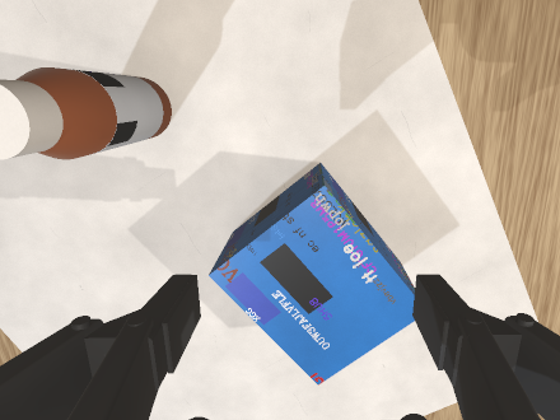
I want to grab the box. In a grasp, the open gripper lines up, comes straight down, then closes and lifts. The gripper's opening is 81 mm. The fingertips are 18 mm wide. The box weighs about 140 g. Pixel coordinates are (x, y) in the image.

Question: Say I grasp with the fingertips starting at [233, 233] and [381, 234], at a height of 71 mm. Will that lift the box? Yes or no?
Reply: No
